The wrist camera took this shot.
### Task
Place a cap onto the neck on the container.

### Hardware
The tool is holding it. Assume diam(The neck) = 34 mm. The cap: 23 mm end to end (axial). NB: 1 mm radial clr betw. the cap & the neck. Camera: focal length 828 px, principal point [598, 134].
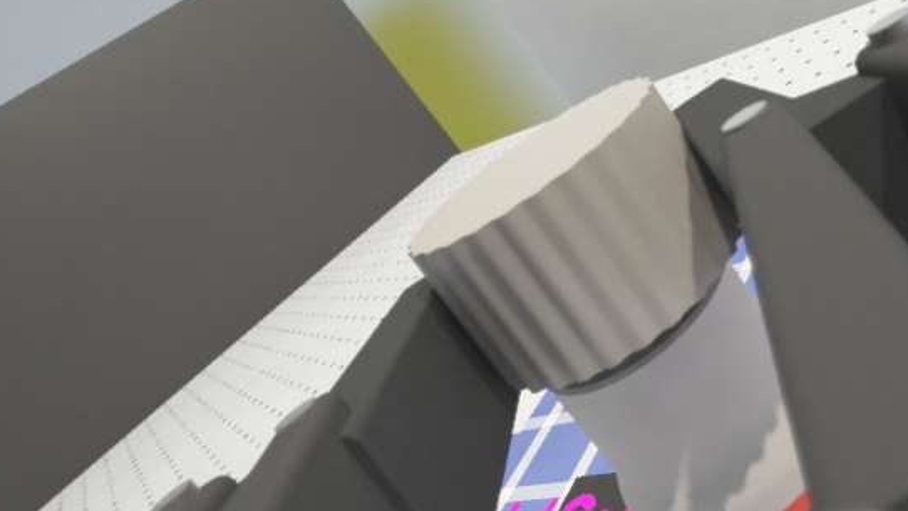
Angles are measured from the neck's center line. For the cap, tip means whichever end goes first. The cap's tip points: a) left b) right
a

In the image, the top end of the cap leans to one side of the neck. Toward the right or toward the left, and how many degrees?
Toward the right, 1.6°

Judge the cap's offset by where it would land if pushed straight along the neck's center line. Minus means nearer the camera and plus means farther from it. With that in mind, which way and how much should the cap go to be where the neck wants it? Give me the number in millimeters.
+9.3 mm

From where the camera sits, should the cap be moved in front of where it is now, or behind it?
behind

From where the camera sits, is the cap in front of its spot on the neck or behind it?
in front

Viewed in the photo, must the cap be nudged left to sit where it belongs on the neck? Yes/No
Yes
